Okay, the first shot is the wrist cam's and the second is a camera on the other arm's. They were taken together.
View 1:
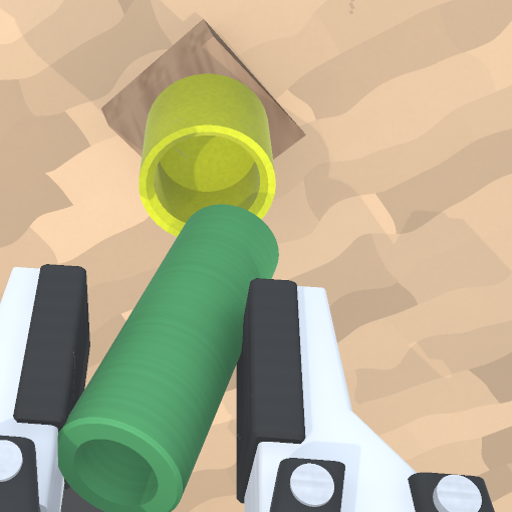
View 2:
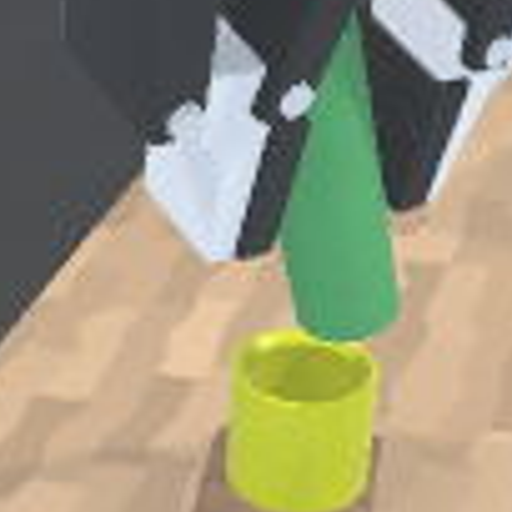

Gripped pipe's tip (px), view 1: [229, 248]
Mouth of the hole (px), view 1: [206, 186]
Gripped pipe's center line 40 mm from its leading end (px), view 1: [140, 424]
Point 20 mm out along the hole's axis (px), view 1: [206, 255]
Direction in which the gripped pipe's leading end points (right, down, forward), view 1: [0.36, -0.50, 0.79]
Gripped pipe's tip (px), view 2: [347, 306]
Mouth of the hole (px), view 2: [305, 366]
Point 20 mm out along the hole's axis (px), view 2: [314, 251]
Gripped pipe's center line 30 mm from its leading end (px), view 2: [316, 140]
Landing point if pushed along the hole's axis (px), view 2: [341, 371]
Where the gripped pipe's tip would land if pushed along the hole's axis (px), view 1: [227, 208]

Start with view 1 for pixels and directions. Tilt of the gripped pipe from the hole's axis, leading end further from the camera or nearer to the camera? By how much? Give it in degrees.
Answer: Further, 1°

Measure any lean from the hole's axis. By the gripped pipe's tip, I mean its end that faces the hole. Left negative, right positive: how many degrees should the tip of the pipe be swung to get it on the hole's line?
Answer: -17°

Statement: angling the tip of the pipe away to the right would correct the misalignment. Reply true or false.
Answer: false

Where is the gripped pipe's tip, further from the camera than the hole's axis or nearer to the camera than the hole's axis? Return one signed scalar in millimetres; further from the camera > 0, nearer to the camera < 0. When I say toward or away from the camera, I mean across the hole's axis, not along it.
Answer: 4.5

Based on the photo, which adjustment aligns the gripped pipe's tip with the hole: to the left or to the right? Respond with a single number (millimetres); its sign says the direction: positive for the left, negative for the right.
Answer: 3.4

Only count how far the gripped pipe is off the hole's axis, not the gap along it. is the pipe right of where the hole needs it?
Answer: yes
